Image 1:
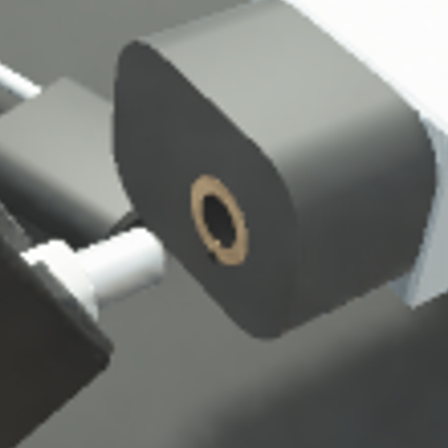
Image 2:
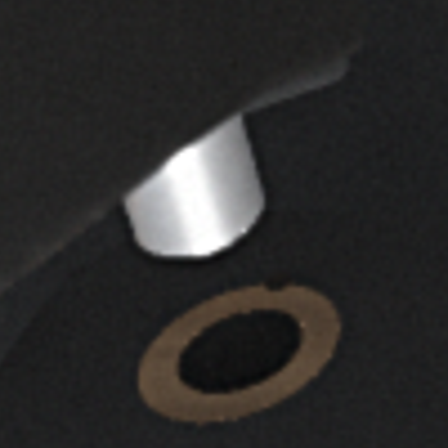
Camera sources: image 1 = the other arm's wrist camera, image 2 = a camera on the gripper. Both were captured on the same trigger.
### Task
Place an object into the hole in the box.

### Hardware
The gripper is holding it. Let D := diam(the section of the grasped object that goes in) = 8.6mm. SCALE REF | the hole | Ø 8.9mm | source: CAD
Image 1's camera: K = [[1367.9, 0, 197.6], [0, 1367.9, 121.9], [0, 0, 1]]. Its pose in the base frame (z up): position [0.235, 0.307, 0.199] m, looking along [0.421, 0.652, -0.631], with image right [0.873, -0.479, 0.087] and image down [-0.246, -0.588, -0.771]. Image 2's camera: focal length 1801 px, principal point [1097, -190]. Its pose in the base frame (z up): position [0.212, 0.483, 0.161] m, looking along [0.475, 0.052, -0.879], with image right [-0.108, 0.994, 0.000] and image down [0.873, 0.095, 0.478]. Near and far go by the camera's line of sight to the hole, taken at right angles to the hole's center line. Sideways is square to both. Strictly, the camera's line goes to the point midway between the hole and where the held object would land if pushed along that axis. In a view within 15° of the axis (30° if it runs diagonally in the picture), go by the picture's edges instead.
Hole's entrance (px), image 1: [218, 220]
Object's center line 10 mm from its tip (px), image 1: [95, 278]
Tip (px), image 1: [155, 252]
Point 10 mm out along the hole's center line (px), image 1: [162, 244]
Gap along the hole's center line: 11.5 mm
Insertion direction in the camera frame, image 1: [0.82, -0.31, 0.49]
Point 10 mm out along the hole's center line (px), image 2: [209, 250]
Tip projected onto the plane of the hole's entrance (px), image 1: [219, 225]
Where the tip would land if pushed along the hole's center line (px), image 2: [240, 344]
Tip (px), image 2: [204, 227]
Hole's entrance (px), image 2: [240, 350]
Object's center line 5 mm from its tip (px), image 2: [188, 174]
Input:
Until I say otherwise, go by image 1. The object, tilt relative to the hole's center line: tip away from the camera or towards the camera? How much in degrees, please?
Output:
0 degrees
